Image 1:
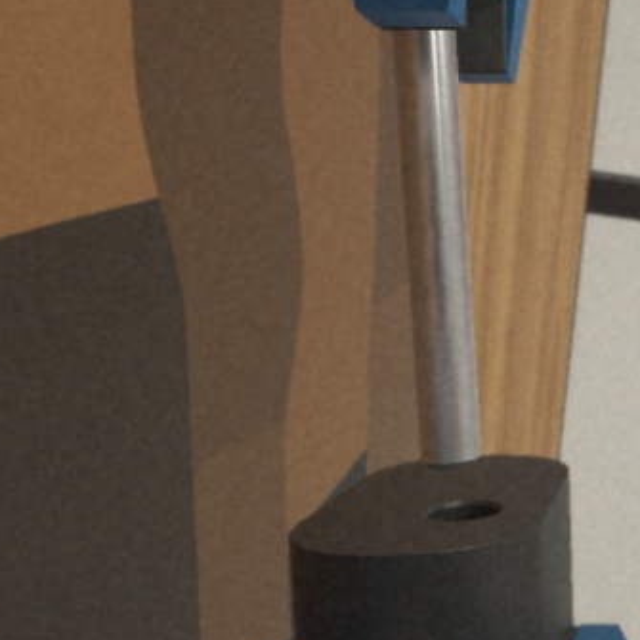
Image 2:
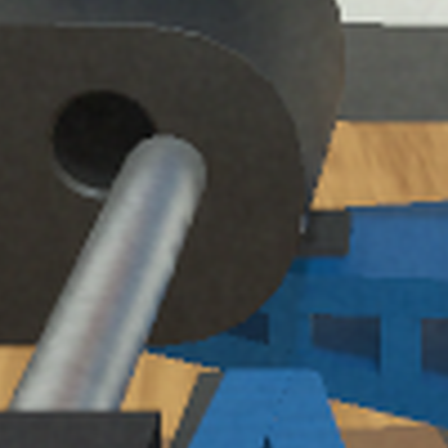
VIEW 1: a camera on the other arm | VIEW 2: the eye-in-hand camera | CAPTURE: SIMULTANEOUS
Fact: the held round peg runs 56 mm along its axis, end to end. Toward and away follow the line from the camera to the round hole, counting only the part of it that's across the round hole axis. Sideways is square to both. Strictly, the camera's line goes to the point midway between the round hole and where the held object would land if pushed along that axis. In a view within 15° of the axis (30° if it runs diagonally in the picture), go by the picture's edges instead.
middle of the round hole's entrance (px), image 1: (463, 510)
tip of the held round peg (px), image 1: (451, 465)
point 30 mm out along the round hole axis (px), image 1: (448, 134)
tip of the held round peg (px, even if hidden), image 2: (167, 170)
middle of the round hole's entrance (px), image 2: (102, 144)
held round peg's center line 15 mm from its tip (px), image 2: (112, 297)
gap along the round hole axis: 0.47 cm
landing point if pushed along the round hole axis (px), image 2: (182, 138)
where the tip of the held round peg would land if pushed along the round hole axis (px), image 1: (454, 525)
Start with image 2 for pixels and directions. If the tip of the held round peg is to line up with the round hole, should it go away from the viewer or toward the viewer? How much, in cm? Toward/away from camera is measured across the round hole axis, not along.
away, 0.24 cm
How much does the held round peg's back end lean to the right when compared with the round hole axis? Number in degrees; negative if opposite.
1
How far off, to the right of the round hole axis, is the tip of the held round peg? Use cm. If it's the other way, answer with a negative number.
0.37
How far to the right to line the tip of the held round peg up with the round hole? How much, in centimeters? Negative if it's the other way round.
-0.37
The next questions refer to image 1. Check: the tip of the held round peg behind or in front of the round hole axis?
in front
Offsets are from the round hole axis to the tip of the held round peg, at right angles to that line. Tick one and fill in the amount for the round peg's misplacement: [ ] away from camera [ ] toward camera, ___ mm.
Toward camera, 4.4 mm
